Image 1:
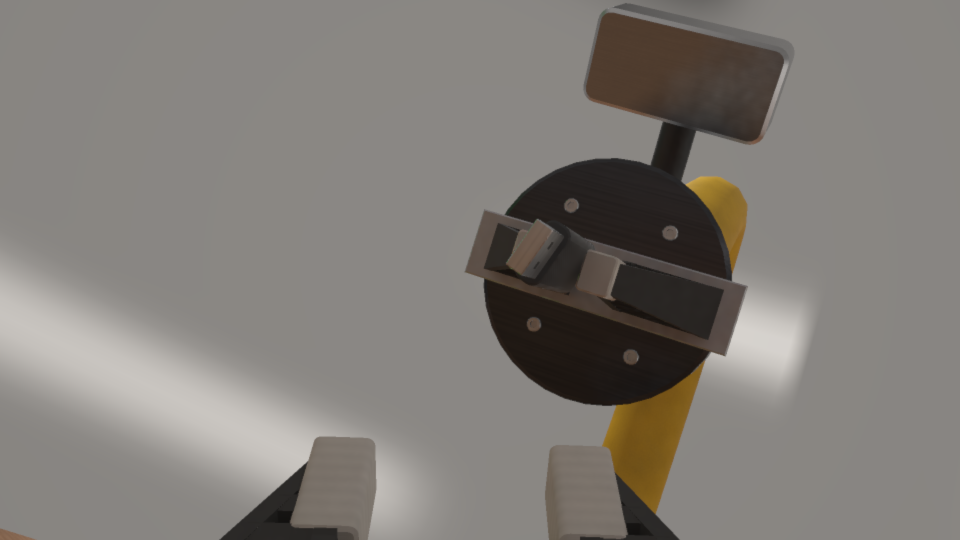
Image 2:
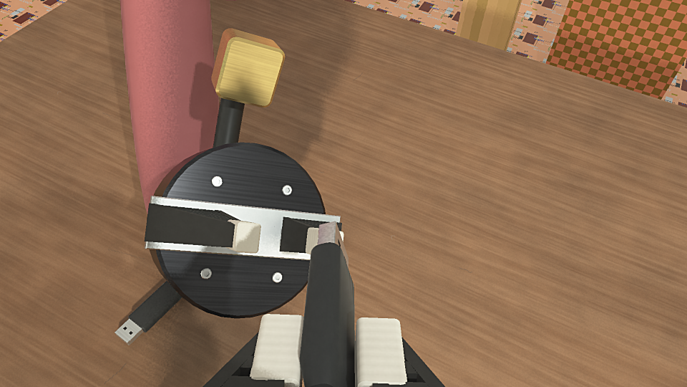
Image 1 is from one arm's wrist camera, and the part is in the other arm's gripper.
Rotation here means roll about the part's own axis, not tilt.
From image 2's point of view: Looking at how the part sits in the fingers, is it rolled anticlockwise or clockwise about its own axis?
anticlockwise
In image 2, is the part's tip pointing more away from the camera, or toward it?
away
